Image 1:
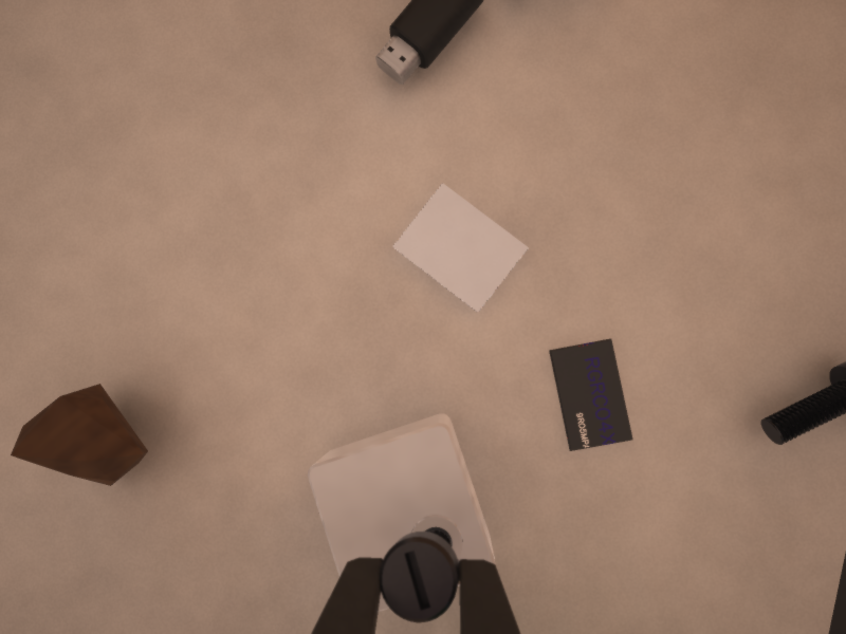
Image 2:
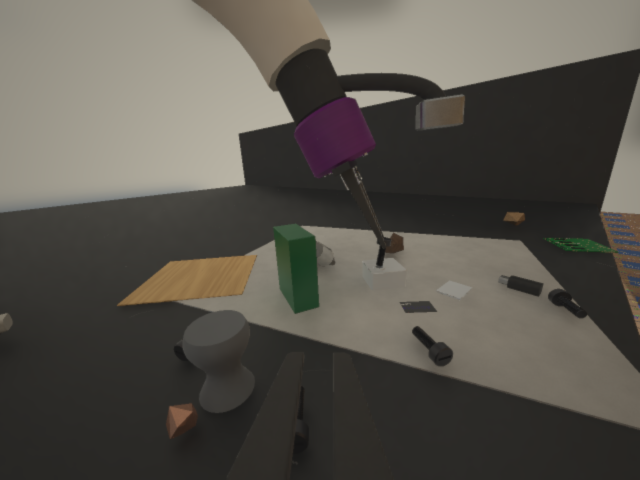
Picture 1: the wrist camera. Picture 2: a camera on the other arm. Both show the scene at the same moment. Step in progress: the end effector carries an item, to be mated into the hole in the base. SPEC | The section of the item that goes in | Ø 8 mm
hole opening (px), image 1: [435, 543]
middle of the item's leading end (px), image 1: [436, 546]
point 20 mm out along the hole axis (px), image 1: [433, 578]
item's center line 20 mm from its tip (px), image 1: [425, 565]
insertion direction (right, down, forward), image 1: [0.05, 0.06, 1.00]
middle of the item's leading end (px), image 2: [379, 265]
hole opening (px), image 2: [379, 266]
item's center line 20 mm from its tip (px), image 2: [382, 248]
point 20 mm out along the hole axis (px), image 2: [379, 250]
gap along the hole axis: 2.1 mm
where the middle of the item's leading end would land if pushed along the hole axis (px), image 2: [379, 266]
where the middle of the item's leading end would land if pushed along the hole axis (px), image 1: [436, 543]

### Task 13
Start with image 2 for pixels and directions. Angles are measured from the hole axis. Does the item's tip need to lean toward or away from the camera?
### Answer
It needs to lean away from the camera.

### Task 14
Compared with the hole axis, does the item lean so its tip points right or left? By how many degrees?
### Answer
9 deg left

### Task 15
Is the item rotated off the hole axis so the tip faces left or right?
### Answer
left
